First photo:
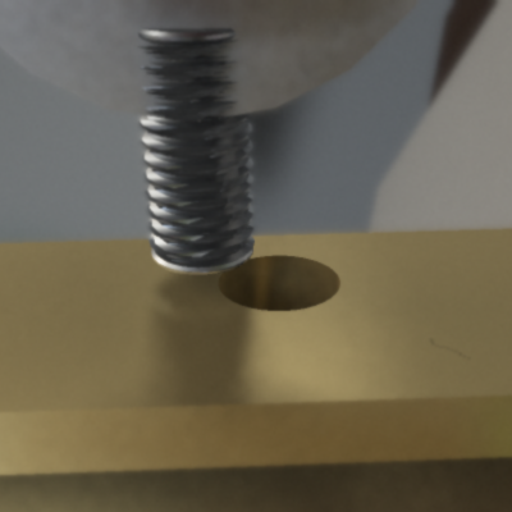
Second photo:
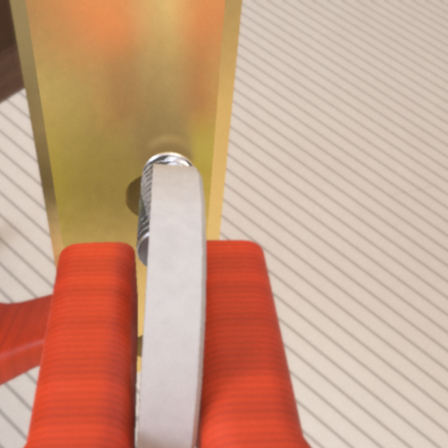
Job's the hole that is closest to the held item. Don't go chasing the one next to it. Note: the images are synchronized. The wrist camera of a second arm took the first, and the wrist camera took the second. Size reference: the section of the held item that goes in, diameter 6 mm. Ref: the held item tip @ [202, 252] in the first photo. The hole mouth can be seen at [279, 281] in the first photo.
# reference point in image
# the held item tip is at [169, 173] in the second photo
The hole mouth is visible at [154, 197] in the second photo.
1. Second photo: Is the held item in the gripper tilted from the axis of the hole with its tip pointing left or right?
Right
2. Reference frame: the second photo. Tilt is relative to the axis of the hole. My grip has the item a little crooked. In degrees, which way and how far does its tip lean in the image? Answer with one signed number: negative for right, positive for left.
-2°
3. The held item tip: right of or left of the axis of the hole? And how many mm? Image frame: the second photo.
Right, 1.7 mm
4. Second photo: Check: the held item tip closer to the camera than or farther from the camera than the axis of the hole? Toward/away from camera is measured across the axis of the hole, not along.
Closer
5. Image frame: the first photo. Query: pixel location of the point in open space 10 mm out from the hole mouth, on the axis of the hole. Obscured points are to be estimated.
[279, 100]
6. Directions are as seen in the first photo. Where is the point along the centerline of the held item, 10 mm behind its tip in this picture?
[193, 73]
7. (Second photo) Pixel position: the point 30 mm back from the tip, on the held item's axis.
[164, 427]
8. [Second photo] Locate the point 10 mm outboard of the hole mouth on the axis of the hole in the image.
[154, 258]
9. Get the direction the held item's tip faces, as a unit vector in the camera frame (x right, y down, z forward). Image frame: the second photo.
[0.01, -0.66, 0.75]
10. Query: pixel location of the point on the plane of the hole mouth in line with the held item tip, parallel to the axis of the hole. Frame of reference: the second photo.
[168, 167]
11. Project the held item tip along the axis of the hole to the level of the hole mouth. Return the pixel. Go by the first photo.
[203, 270]
